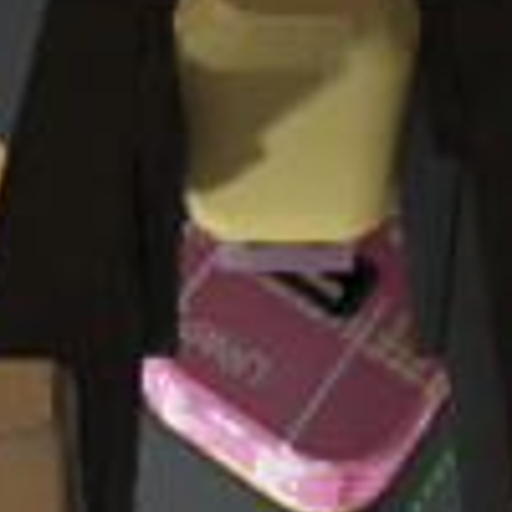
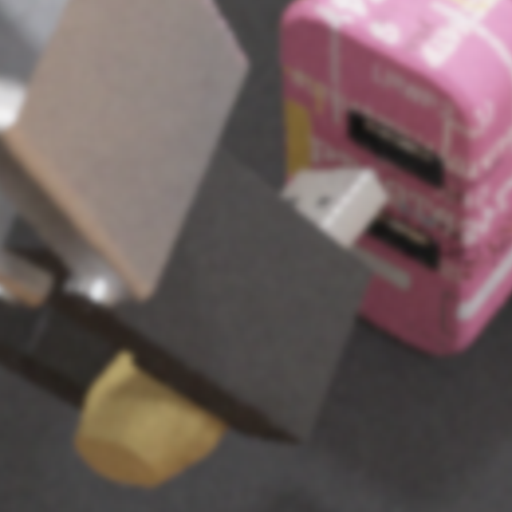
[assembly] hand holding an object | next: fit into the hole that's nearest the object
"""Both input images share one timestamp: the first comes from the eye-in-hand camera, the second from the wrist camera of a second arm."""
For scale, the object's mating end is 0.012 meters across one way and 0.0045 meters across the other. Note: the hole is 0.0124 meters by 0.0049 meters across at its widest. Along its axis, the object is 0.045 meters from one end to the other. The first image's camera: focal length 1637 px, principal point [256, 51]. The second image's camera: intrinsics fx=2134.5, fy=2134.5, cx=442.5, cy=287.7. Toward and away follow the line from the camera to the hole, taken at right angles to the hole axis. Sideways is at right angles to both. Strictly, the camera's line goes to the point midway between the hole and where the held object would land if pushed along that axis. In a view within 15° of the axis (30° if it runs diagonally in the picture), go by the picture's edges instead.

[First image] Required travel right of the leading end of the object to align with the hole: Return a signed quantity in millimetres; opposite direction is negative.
1.9

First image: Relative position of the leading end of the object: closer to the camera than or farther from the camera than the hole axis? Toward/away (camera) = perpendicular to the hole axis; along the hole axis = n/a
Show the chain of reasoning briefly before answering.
The first image: tip at [285, 248], hole at [304, 257]
The second image: tip at [344, 183], hole at [395, 148]
Let g be the gap along the axis, d the offset away from the first image's camera, and s the offset to the right in the first image
s ≈ -1.9 mm
In the first image it looks 0.5 mm out along the axis: 0.38 g + 0.92 d + 0.01 s = 0.5
In the second image it looks 7.0 mm out along the axis: 0.85 g + 0.34 d + 0.41 s = 7.0
Solving: g = 10.7 mm, d = -3.9 mm
=> Closer

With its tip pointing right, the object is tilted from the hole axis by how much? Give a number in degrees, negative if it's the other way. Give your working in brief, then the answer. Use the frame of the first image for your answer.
Tip at [285, 248]
30 mm back along its center line: [294, 81]
If it were straight, that would be at [306, 91]
The difference has a component of 13.3 px left
At about 13.5 px/mm, that's 13.3 / 13.5 = 1.0 mm
Its rear end leans asin(1.0 / 30) = 2° that way, so its tip points right
=> 2

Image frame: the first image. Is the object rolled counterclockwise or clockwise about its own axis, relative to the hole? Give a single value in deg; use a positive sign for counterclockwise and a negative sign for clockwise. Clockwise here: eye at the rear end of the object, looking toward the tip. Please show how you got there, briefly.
Across its tip, its midline runs from [218, 248] to [352, 248]
Matched to the hole, that would run from [230, 213] to [341, 283]
So it's rolled about 35° counterclockwise
=> 35
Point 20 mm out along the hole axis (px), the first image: [318, 168]
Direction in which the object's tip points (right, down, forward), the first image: [-0.01, 0.52, 0.86]
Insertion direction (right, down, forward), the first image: [-0.04, 0.49, 0.87]
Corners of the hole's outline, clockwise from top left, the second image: [353, 113], [438, 159], [437, 184], [353, 139]
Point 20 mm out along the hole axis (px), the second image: [298, 257]
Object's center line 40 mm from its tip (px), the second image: [142, 429]
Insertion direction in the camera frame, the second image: [0.55, -0.67, 0.50]
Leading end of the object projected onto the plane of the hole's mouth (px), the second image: [395, 126]
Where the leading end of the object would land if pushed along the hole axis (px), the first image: [279, 291]
